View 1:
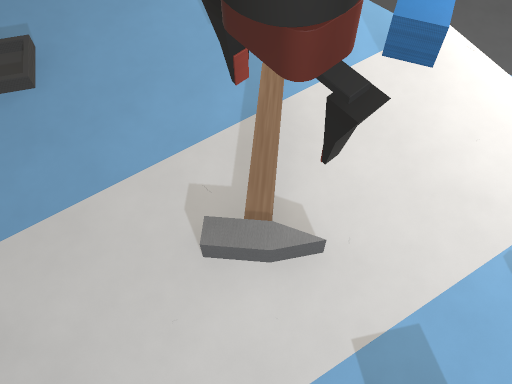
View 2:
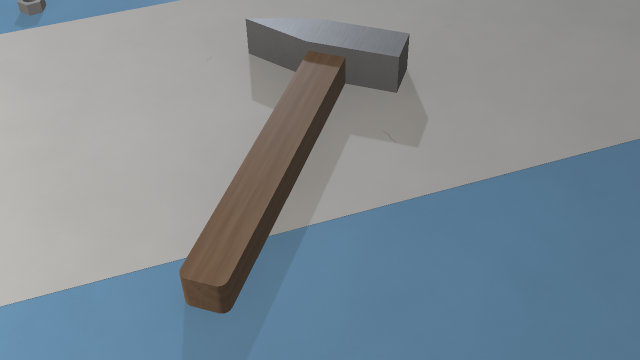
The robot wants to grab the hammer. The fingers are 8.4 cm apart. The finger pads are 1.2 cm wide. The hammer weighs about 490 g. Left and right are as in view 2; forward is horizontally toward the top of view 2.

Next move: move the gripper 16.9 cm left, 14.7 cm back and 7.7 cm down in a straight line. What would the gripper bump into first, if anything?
Nothing
